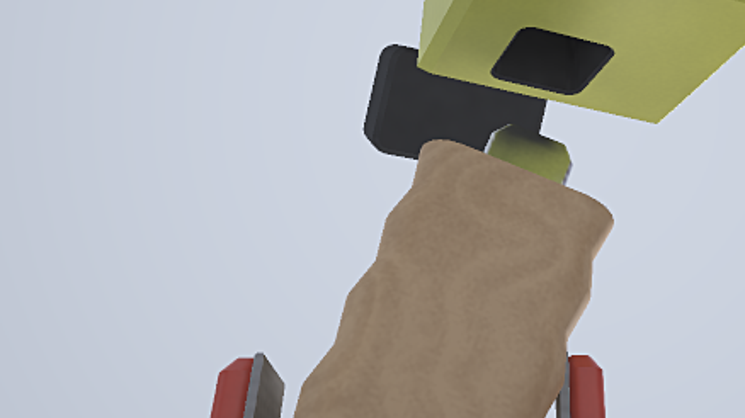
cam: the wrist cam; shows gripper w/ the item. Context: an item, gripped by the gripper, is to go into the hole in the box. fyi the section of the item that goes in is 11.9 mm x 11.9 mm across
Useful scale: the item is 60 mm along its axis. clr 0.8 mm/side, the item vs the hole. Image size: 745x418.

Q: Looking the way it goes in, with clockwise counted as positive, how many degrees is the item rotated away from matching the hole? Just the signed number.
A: -11

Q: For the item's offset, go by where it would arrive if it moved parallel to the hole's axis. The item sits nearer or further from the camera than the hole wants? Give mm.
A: Further, 6 mm.

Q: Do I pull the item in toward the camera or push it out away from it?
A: Pull it in toward the camera, 6 mm.

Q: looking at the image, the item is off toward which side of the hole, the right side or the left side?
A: the left side

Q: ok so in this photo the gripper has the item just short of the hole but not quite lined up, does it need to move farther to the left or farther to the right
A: farther to the right

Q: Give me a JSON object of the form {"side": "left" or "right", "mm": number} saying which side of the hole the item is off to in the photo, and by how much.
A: {"side": "left", "mm": 2}

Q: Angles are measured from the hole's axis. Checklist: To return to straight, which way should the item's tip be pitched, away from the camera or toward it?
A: The tip should be pitched 8° toward the camera.

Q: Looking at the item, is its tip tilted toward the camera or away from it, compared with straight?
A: away

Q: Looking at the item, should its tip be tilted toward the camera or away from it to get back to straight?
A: toward

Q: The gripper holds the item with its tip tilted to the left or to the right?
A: The tip is tilted to the right.

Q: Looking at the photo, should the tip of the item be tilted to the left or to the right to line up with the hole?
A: To the left.

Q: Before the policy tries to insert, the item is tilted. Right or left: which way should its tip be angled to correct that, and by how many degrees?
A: Left, 17 degrees
